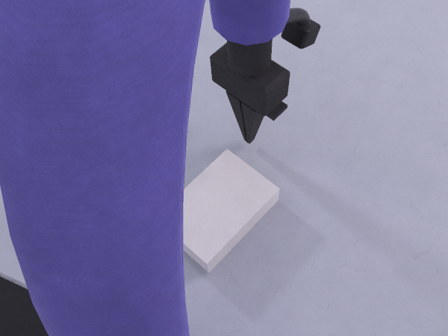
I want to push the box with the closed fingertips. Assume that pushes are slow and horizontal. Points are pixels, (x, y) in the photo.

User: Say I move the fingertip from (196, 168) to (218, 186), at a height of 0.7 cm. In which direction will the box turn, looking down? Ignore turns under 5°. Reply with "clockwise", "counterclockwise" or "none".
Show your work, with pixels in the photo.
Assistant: In the photo, it goes mostly right.
The center of mass is at (218, 208).
The push's line passes above the center of mass.
Pushing right, above the center of mass, turns it clockwise.
Answer: clockwise
